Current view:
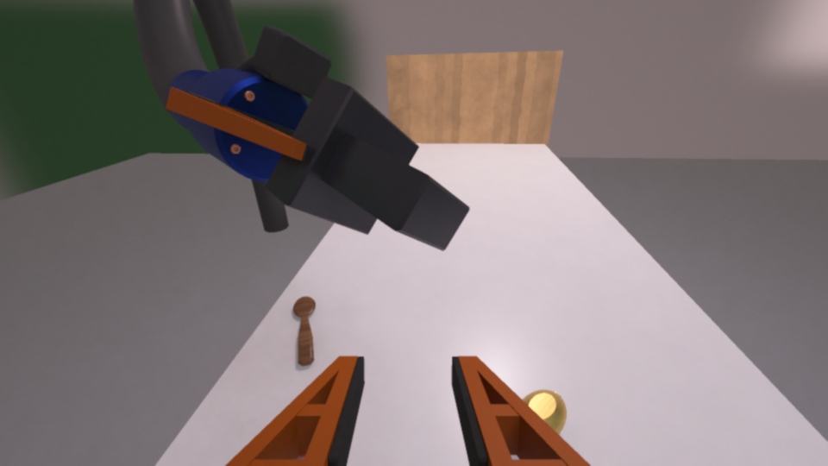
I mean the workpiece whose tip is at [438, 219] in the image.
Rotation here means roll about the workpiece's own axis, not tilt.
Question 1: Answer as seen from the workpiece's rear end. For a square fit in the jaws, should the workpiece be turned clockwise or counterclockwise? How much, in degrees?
10 degrees clockwise
